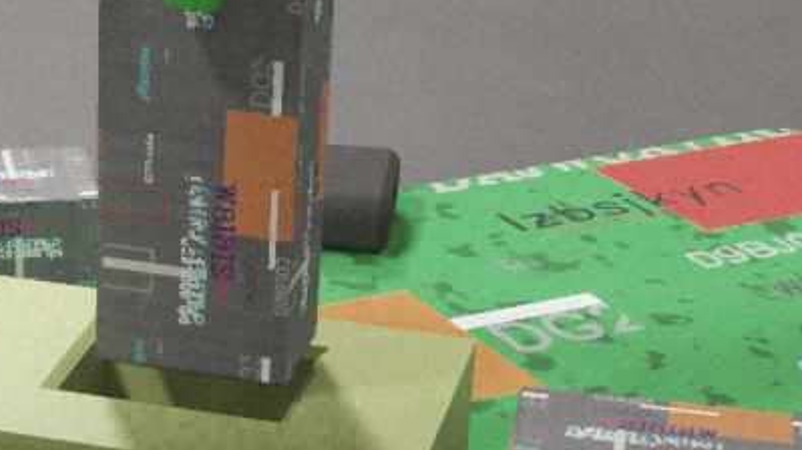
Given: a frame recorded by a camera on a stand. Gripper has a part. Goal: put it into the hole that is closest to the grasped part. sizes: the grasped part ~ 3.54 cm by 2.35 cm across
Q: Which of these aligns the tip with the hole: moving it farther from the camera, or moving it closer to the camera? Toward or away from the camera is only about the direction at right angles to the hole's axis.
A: Closer
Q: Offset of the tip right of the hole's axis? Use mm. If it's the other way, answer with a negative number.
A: 4
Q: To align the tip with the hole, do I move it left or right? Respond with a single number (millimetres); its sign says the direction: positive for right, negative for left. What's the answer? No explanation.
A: -4
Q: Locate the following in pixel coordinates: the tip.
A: (207,349)
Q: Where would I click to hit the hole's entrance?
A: (187,367)
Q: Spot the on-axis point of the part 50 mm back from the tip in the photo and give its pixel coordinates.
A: (215,88)
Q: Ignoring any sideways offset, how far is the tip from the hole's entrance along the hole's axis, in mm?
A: 2 mm
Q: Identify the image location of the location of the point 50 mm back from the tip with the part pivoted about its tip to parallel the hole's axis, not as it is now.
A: (215,88)
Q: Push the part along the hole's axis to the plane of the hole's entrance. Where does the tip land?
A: (206,360)
